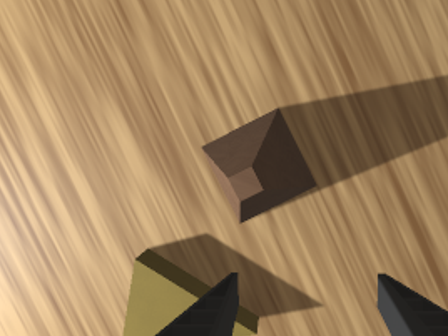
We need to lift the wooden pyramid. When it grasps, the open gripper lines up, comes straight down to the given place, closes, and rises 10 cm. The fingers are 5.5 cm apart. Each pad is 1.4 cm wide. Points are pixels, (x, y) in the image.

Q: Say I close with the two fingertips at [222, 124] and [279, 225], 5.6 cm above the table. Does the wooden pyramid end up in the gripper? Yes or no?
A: Yes
